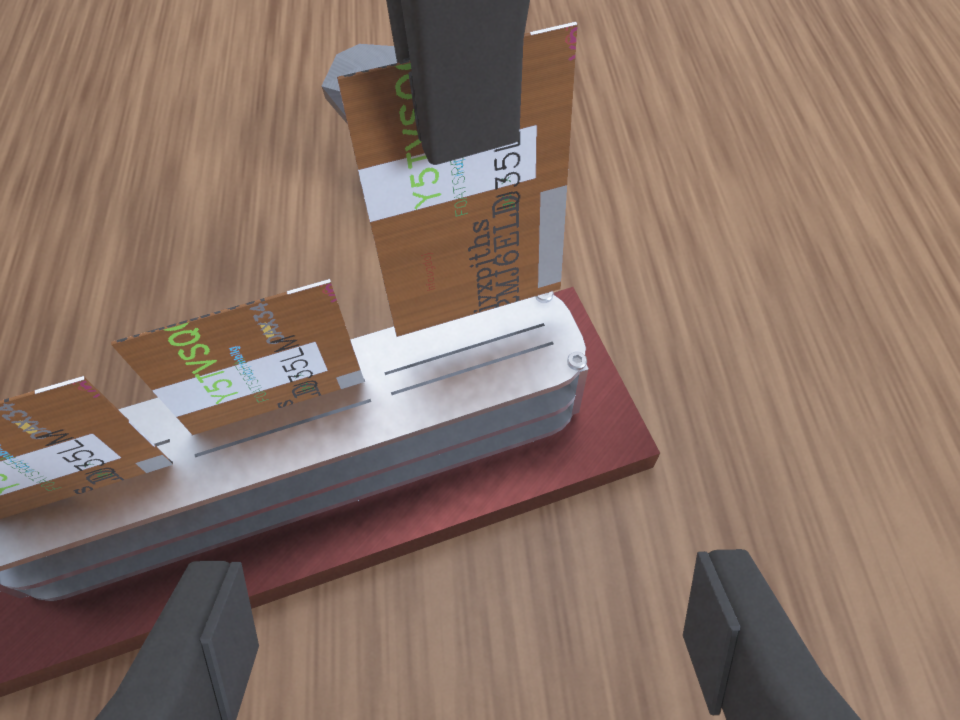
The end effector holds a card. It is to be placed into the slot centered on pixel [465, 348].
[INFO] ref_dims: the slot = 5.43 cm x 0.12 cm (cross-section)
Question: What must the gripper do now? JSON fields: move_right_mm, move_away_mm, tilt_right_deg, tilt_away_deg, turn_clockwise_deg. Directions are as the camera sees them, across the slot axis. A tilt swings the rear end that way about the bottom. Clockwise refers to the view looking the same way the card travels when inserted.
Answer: {"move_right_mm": -5.1, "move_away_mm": -5.8, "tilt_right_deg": 1, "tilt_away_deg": -6, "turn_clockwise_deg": 0}

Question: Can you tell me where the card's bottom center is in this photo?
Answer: [479, 312]

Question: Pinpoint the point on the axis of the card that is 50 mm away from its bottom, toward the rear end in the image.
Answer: [470, 183]

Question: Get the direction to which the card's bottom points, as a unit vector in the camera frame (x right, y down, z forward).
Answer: [0.05, 0.60, 0.80]

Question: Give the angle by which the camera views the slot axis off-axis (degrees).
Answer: 31.8 degrees

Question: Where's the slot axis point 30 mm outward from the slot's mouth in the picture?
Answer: [461, 293]

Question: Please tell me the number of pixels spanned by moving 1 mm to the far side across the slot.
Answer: 2.6

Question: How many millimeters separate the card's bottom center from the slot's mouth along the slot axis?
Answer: 11.6 mm

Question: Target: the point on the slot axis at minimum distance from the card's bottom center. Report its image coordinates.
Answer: [464, 328]

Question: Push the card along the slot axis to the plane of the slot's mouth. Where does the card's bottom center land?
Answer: [480, 332]

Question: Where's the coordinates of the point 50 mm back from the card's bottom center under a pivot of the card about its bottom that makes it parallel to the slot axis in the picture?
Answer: [474, 198]
